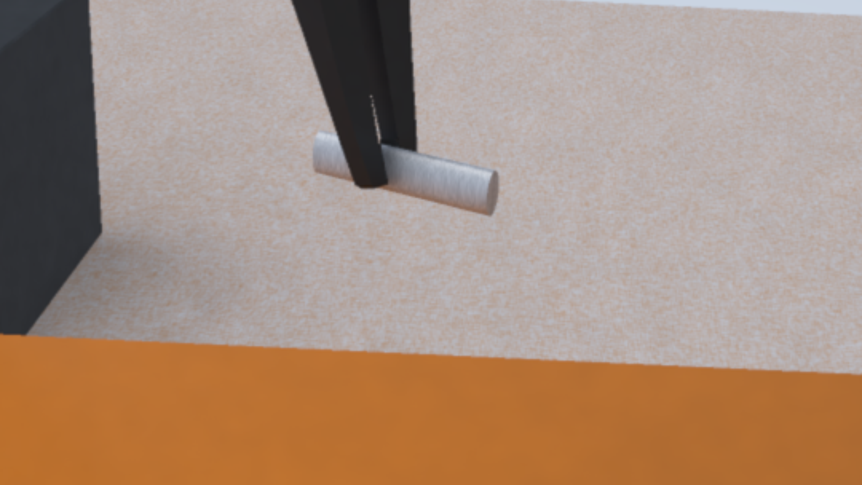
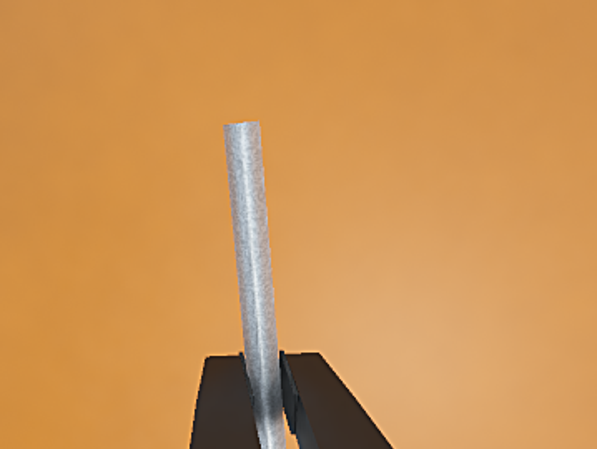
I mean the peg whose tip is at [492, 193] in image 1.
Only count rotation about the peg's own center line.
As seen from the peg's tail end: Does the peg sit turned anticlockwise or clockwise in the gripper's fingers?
Anticlockwise
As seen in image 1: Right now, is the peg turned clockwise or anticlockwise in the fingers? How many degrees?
Clockwise, 11°
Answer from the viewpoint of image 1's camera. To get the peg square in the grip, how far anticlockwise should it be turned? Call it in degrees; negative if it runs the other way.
11
